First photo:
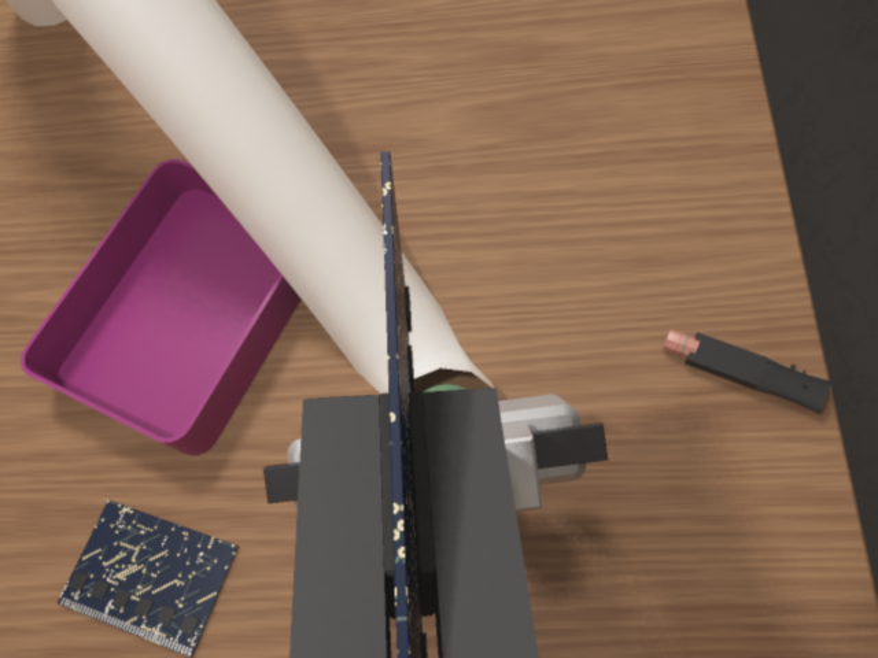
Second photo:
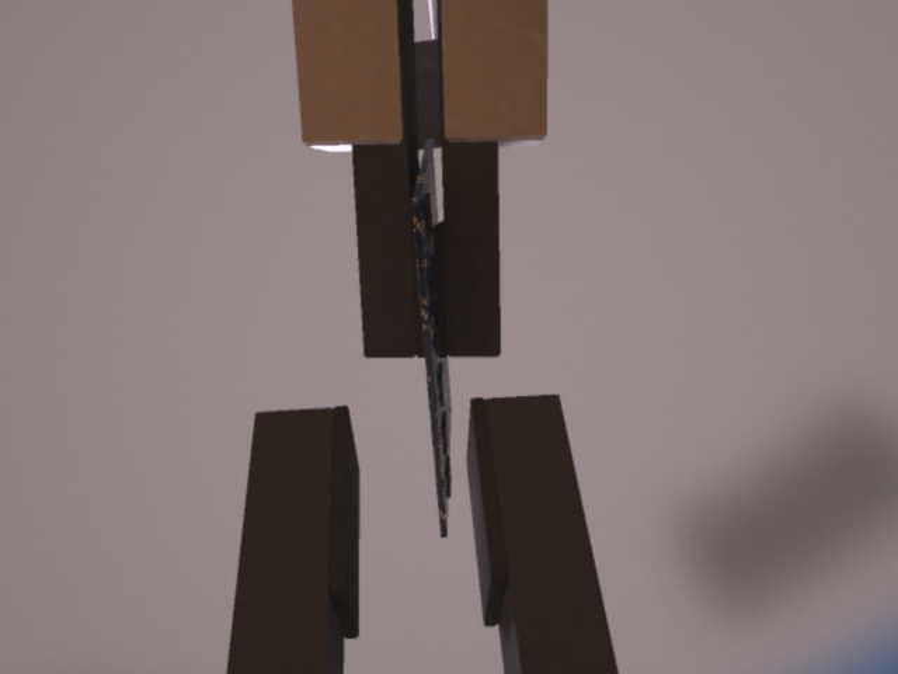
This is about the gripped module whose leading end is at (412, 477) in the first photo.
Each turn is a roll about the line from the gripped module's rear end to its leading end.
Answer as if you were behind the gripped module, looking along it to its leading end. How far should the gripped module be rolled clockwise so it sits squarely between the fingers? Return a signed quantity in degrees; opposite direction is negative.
-1
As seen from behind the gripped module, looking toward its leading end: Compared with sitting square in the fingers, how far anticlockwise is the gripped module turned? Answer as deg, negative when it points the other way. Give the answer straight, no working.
-1
